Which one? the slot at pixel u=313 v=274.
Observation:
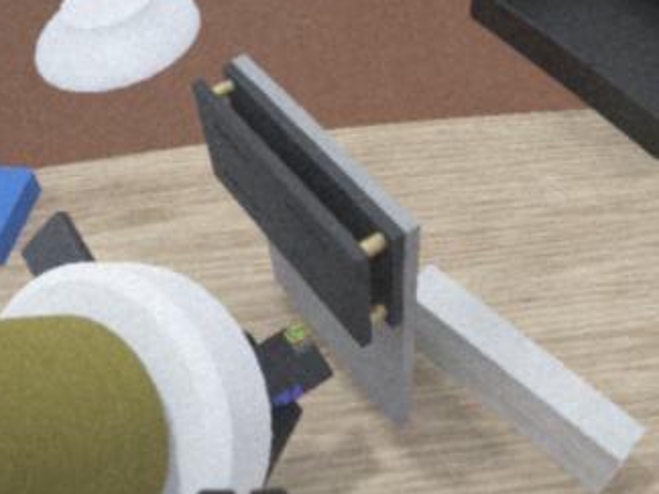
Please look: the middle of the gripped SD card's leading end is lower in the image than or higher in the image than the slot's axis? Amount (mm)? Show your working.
Leading end at (316, 347), slot at (313, 274)
Gap along the axis ≈ 7.3 mm
Pushed straight in, it lands at (333, 336)
Its miss has a component of 63.6 px toward the bottom of the picture
Scale that way ≈ 2.87 px/mm
Offset = 63.6 / 2.87 = 22.2 mm
Answer: 22.2 mm lower
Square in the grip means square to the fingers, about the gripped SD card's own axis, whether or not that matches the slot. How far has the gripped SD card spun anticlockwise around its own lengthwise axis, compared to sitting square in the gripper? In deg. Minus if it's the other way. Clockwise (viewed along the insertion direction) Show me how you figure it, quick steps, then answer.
Across its leading end, its midline runs from (299, 318) to (334, 375)
Square in the fingers, that would run from (298, 320) to (335, 374)
So it's rolled about 10° clockwise
Answer: -10
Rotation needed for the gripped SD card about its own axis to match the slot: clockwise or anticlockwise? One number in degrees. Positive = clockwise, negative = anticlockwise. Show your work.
Across its leading end, its midline runs from (299, 318) to (334, 375)
Matched to the slot, that would run from (298, 324) to (336, 370)
So it's rolled about 28° clockwise
Answer: -28
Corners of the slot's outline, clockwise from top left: (292, 247), (334, 296), (335, 301), (293, 253)
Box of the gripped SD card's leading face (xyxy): [298, 318, 335, 375]
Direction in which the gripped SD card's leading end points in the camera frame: [0.80, -0.50, 0.33]
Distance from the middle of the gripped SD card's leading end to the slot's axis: 30.6 mm
